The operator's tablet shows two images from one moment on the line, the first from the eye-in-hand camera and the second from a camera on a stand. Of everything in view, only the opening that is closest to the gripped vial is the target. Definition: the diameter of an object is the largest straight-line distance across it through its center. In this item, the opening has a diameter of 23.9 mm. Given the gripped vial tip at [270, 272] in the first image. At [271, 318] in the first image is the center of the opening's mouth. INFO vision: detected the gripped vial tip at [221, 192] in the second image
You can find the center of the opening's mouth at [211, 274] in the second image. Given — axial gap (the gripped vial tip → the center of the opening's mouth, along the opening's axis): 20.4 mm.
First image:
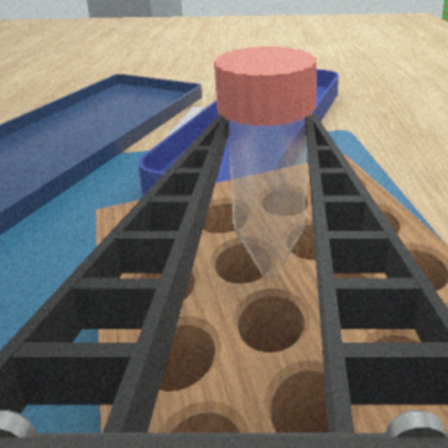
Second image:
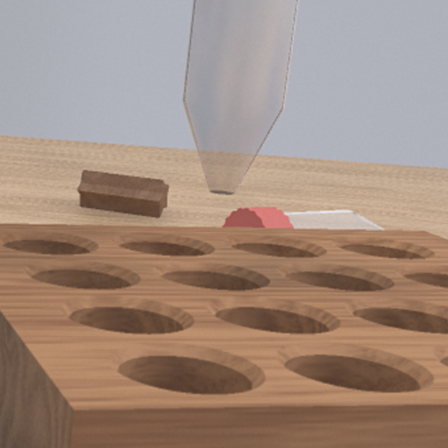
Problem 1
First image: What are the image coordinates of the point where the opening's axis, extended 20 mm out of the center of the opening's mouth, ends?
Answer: [270, 273]
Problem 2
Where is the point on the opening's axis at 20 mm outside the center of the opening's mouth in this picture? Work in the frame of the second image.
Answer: [220, 193]
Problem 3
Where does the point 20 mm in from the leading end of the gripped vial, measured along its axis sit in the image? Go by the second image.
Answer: [232, 107]
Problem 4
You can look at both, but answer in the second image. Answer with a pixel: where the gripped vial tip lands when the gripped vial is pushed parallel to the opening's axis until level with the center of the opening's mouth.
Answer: [211, 275]
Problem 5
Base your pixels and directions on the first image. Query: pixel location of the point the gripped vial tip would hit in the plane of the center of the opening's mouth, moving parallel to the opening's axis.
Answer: [271, 317]
